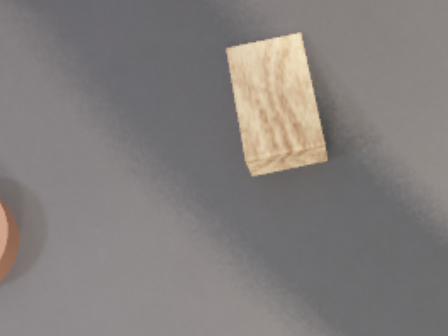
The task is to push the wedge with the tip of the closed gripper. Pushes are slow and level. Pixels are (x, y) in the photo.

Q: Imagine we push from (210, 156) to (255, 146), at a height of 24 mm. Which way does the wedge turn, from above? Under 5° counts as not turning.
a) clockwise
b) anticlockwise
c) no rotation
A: b
